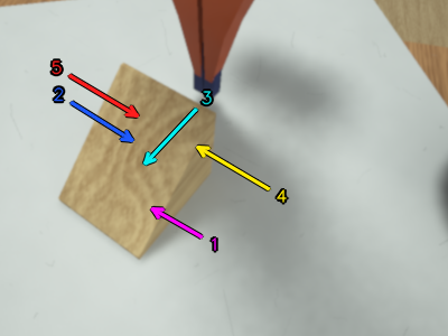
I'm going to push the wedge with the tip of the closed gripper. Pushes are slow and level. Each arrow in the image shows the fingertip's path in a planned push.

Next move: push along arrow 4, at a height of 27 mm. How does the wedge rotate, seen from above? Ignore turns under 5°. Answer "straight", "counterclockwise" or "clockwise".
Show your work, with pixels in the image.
The push goes from (268, 188) to (198, 147).
In the image, it goes mostly left.
The center of mass is at (144, 157). Projected to the push's height, it's at (142, 144).
The push's line passes above the center of mass.
Pushing left, above the center of mass, turns it counterclockwise.
Answer: counterclockwise
